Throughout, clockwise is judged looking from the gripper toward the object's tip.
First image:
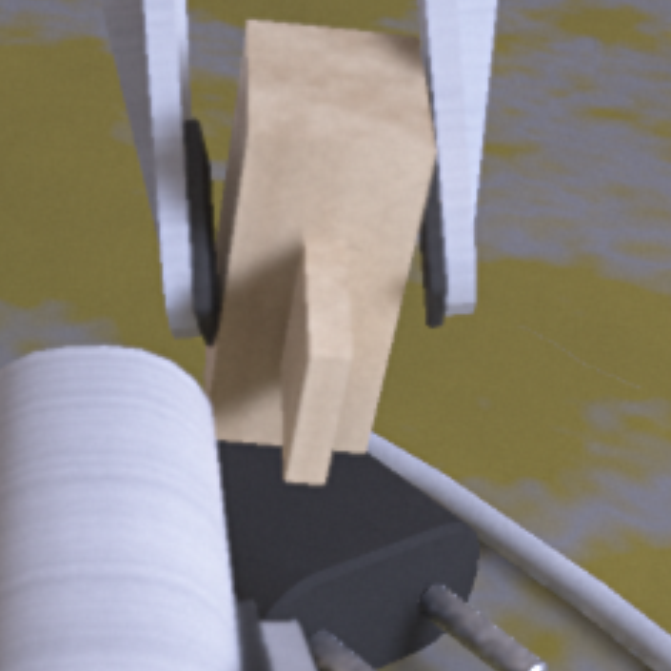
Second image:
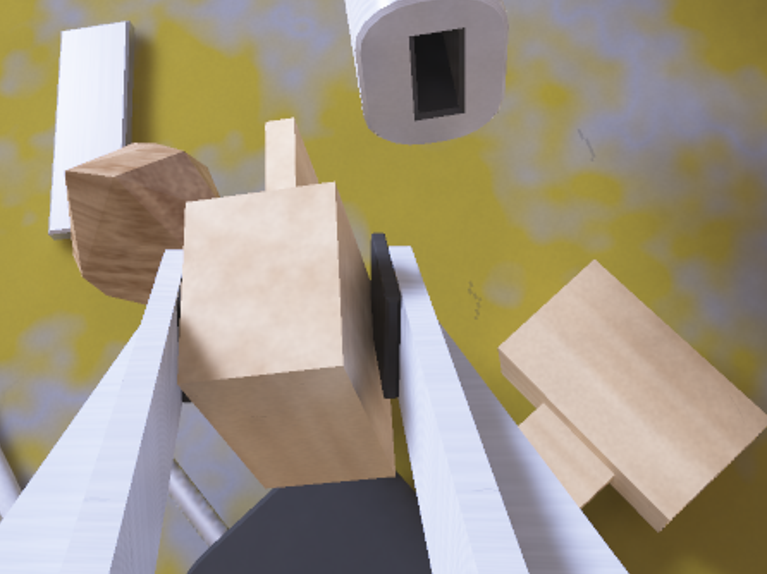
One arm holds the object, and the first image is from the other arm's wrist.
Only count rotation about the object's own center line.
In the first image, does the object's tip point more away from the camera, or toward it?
toward
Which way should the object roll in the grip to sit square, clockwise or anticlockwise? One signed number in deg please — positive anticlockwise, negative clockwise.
-13
